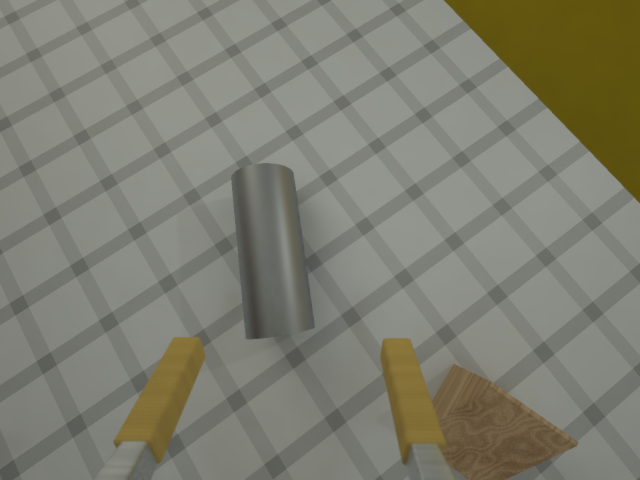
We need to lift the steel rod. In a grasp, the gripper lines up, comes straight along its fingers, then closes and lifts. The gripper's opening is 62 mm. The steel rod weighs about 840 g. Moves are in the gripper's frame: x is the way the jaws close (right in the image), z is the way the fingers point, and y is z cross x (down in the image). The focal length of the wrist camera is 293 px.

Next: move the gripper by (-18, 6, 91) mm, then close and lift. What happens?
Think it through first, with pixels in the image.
Open fingertips: (228, 238) and (326, 239)
Their height above the table: 9 mm
Way in: clear.
The fingers overlap it by 42 mm from their tips.
Width at the pads: 39 mm
Once gripped, the pads press on it about 10° from head-on.
Weight: about 840 g
Center of mass: (271, 251)
The pads can hold that.
Answer: It's held firmly, and lifts cleanly.

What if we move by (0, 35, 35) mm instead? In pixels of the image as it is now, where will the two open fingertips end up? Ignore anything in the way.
(240, 341) and (362, 341)

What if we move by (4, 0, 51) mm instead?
(247, 266) and (370, 266)

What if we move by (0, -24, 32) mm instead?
(220, 243) and (372, 243)

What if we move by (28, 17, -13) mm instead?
(281, 413) and (464, 414)

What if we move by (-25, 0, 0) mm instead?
(133, 347) and (310, 348)

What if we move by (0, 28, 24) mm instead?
(233, 348) and (365, 349)

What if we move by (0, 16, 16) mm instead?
(223, 344) and (370, 344)
